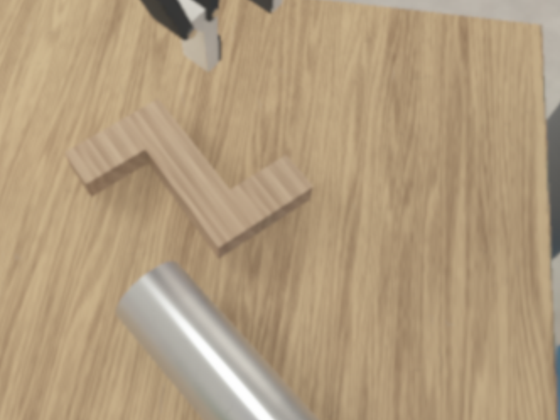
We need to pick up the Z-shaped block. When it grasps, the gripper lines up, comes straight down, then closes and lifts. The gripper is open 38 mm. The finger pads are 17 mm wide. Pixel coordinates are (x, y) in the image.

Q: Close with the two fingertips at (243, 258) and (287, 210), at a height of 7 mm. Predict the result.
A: A finger hits the Z-shaped block on the way in.
